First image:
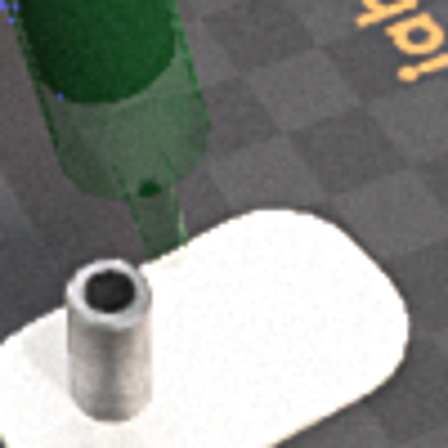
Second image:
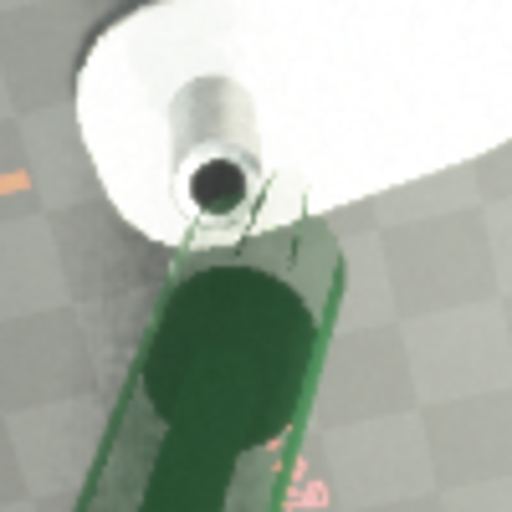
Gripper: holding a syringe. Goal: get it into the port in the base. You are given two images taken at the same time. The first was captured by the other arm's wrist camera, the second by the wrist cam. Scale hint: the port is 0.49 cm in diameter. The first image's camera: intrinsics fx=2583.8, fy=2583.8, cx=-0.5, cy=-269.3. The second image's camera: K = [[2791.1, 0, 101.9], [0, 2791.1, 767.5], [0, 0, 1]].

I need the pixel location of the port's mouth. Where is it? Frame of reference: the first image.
(109, 291)
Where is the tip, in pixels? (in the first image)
(169, 254)
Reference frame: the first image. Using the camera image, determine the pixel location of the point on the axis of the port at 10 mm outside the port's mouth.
(107, 216)
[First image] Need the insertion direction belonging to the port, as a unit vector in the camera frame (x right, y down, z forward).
[0.04, 0.78, 0.63]
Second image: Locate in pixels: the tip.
(288, 186)
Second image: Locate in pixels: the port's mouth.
(217, 186)
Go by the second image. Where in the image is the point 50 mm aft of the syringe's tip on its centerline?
(183, 499)
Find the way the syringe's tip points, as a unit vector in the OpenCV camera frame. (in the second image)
[0.19, -0.58, 0.79]
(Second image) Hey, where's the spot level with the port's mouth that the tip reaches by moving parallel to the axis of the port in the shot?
(287, 173)
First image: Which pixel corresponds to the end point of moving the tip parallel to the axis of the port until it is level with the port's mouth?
(169, 271)
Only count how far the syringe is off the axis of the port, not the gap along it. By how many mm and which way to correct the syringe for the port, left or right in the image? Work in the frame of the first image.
5 mm left
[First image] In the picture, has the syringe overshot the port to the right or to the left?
It has overshot to the right.
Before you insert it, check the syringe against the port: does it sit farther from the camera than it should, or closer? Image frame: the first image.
Farther
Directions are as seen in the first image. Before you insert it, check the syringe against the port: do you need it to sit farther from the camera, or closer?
Closer
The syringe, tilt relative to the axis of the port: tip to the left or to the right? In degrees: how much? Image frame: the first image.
right, 11 deg
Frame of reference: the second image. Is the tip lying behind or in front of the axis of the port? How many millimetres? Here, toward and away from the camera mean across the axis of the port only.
0 mm
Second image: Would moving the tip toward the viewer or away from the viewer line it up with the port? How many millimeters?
0 mm
